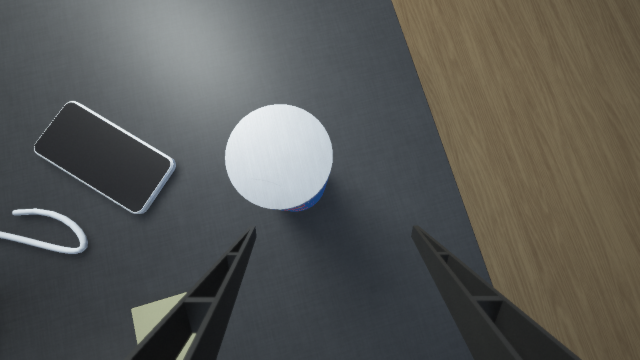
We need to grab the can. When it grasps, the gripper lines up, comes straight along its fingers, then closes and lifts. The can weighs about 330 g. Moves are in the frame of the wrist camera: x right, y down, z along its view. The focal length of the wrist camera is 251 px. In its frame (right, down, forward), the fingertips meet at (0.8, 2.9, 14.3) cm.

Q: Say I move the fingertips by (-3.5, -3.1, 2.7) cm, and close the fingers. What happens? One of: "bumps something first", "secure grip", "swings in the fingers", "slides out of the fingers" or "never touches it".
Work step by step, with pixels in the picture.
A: Open fingertips: (214, 176) and (345, 176)
Their height above the table: 10.4 cm
Way in: clear.
The fingers overlap it by 2.2 cm from their tips.
Width at the pads: 6.3 cm
Once gripped, the pads press on it about 15° from head-on.
Weight: about 330 g
Center of mass: (289, 171)
The pads can hold that.
Answer: secure grip

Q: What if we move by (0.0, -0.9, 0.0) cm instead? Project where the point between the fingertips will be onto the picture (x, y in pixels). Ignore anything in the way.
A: (334, 214)

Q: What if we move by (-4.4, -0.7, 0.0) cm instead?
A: (256, 218)
